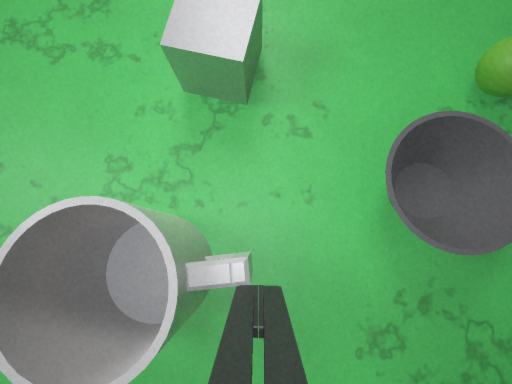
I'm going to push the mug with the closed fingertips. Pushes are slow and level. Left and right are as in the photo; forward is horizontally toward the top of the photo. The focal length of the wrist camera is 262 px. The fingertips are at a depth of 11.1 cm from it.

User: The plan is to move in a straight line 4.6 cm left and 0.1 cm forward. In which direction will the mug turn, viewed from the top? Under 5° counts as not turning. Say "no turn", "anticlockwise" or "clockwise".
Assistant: no turn

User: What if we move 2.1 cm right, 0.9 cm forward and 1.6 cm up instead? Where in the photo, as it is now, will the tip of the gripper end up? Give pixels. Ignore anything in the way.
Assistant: (316, 272)

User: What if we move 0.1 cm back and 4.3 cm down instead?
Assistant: (258, 277)

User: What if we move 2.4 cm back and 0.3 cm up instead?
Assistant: (258, 356)

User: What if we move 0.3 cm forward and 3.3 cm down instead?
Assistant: (258, 273)

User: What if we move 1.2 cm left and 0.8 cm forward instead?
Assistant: (231, 270)

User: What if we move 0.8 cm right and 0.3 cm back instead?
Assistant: (278, 297)

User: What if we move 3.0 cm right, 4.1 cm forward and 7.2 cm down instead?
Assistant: (300, 210)

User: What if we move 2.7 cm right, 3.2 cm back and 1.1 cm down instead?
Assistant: (320, 359)
